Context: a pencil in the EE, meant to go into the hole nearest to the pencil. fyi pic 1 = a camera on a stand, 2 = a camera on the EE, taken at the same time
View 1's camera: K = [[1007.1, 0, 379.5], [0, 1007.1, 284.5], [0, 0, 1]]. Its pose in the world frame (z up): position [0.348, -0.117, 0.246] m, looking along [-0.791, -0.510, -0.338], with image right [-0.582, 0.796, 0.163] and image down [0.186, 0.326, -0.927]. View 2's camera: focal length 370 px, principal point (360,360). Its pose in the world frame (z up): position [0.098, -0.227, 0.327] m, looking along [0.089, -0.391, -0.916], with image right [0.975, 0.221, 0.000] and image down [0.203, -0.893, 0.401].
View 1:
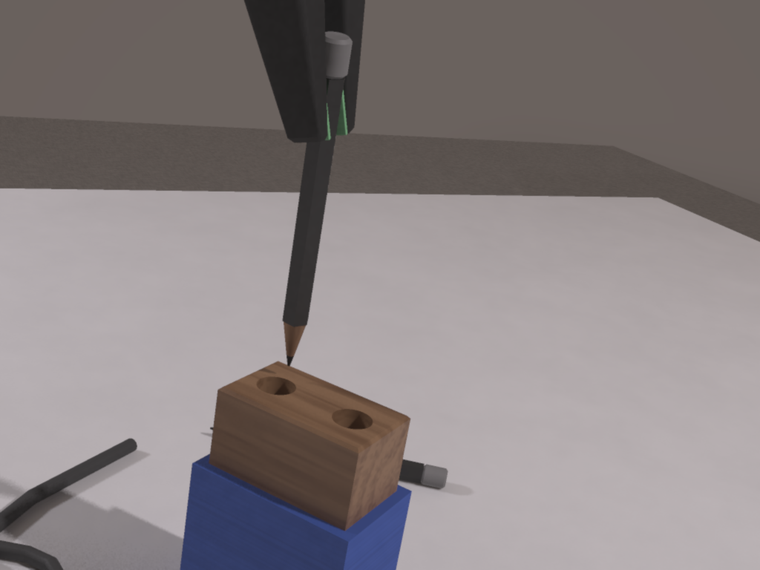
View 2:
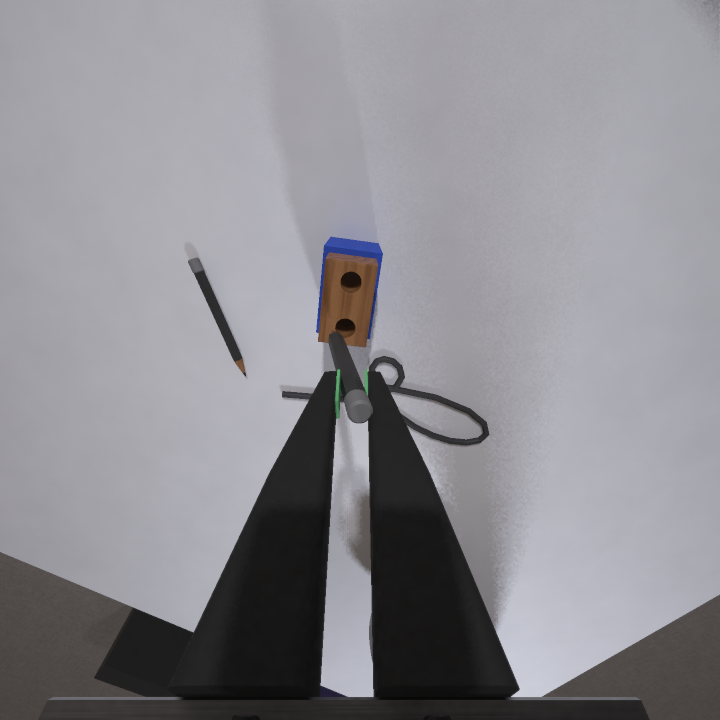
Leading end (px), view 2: (332,330)
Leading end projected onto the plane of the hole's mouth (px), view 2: (333,328)
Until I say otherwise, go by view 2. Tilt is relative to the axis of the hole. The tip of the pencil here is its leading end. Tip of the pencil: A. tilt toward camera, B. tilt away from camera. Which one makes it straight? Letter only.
A
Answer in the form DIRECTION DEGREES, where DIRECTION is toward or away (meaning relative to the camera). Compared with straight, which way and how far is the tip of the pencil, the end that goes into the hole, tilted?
away 6
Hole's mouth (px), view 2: (345,328)
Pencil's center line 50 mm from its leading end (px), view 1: (307,237)
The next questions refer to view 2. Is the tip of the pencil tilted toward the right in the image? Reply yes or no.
no
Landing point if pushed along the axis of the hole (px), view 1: (287,377)
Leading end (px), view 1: (288,365)
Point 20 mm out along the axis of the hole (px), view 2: (344,338)
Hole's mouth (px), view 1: (276,385)
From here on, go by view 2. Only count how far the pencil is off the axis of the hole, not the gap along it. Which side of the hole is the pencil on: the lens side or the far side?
the far side
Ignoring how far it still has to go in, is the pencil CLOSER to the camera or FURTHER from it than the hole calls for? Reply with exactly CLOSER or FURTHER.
FURTHER
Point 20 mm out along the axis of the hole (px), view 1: (284,331)
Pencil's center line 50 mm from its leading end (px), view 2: (340,355)
